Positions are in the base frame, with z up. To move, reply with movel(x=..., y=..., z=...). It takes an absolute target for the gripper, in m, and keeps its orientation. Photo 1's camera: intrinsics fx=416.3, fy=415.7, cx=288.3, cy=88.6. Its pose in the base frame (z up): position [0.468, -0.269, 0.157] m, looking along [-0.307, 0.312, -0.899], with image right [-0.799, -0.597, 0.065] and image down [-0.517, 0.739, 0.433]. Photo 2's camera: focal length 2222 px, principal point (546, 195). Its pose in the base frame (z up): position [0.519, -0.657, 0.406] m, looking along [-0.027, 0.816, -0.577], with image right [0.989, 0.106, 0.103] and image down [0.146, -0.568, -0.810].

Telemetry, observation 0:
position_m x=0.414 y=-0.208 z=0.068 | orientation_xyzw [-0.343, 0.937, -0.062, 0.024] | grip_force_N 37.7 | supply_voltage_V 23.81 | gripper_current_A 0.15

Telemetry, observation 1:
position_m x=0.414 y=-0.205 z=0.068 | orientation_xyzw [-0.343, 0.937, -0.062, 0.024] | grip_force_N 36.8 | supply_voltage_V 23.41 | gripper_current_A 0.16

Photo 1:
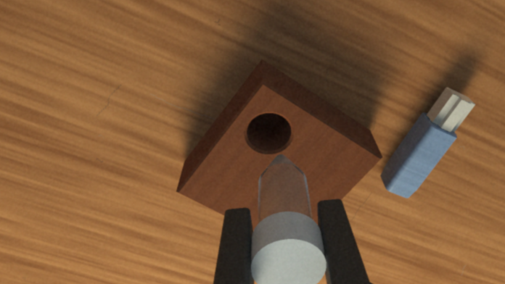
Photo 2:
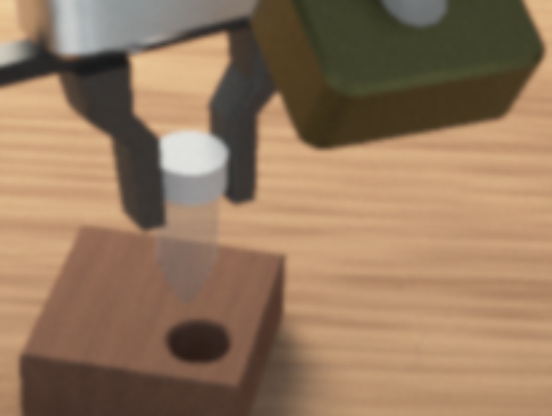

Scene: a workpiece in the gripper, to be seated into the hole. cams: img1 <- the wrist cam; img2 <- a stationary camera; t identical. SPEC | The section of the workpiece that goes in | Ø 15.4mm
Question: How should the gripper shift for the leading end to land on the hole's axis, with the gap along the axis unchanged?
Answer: movel(x=0.418, y=-0.204, z=0.068)
